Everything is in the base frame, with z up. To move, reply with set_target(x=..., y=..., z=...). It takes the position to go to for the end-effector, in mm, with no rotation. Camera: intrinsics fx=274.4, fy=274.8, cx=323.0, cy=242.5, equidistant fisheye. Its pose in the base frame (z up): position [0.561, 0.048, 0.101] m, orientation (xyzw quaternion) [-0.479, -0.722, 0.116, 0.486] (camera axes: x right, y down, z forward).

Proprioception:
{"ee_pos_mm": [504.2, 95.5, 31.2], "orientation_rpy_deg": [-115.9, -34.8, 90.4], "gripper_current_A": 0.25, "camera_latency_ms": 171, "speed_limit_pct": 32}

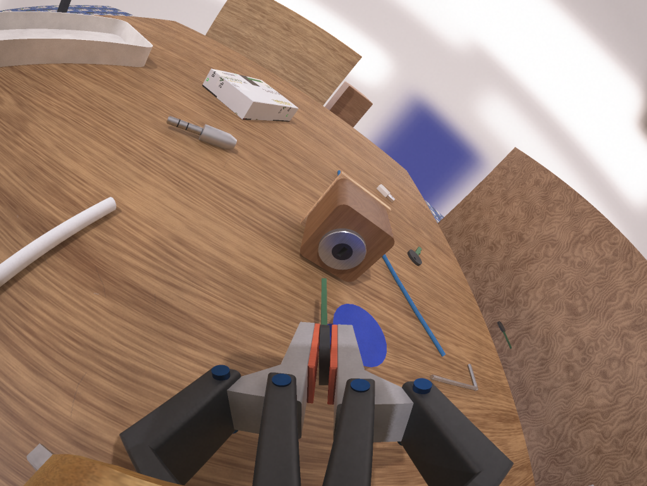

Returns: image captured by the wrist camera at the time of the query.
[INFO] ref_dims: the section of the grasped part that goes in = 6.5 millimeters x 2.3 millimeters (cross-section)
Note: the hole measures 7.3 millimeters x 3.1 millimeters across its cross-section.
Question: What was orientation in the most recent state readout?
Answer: [-115.9, -34.8, 90.4]

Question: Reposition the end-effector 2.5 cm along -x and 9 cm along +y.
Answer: set_target(x=479.2, y=185.5, z=31.2)

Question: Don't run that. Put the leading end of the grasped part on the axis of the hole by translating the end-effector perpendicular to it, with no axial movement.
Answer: set_target(x=504.1, y=108.6, z=28.0)
